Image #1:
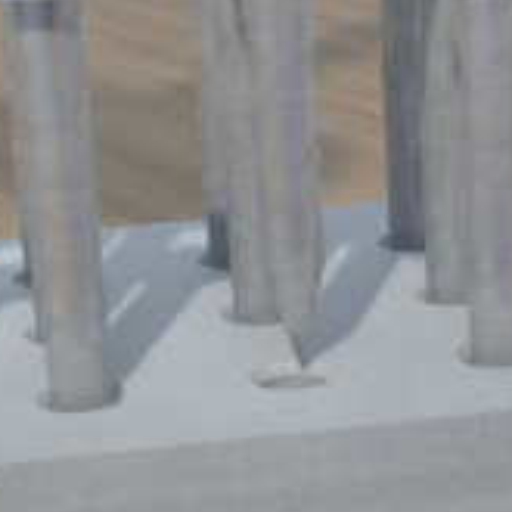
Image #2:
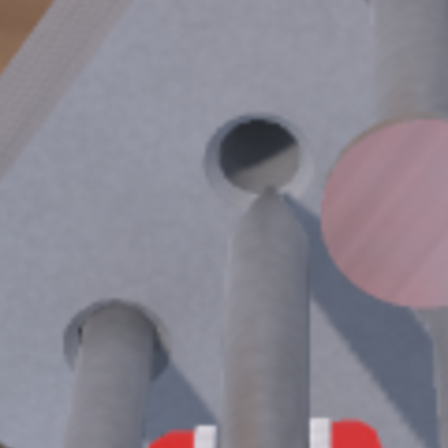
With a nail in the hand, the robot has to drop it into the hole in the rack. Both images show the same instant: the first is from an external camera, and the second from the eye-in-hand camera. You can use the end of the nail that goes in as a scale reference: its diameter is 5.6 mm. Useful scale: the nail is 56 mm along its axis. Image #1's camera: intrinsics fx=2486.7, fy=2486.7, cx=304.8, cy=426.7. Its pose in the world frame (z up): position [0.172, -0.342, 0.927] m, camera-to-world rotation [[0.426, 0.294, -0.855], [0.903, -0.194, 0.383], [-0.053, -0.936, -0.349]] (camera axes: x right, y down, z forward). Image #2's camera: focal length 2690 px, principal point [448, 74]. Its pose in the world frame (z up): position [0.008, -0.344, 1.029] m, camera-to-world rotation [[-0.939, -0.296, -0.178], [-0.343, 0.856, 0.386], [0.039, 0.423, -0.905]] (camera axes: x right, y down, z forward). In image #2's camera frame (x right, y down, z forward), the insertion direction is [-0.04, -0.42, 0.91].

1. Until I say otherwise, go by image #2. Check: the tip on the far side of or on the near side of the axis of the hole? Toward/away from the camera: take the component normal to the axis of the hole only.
Far side

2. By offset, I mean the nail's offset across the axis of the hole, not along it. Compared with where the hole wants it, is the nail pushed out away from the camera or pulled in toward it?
Pushed out

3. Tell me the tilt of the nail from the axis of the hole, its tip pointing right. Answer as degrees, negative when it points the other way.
-1

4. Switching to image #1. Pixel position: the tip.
[299, 355]

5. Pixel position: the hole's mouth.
[293, 374]

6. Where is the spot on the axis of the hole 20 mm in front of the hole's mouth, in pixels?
[280, 152]

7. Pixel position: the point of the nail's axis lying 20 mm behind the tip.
[285, 133]

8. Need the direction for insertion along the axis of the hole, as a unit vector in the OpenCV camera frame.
[0.05, 0.94, 0.35]

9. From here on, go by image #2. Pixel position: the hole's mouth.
[259, 163]

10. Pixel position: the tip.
[269, 189]

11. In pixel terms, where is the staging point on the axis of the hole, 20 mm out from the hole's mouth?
[251, 301]

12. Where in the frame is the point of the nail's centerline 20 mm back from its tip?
[266, 330]

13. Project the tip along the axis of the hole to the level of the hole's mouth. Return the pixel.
[270, 181]

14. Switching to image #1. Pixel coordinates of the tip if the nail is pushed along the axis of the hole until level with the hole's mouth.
[299, 368]
